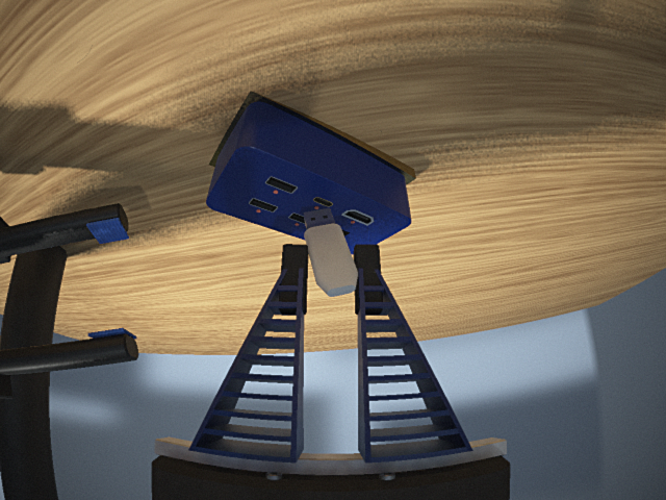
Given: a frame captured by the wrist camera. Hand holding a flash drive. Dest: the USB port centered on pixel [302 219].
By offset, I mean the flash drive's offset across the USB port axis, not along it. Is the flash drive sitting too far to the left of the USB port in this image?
No

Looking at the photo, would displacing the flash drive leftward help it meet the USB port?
Yes

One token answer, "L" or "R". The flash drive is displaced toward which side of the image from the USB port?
R

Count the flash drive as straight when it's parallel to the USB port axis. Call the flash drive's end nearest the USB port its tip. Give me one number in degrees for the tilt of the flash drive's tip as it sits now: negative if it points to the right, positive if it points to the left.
+12°

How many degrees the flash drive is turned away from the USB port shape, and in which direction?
36° counterclockwise

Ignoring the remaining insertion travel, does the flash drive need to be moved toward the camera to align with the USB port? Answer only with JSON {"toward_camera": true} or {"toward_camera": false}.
{"toward_camera": false}

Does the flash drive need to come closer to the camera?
No.

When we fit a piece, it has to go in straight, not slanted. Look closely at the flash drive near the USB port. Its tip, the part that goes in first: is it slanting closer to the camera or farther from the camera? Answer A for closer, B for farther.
B

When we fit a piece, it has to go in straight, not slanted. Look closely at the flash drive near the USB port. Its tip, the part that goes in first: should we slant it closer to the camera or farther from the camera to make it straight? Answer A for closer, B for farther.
A

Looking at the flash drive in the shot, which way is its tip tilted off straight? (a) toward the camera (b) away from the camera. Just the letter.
b
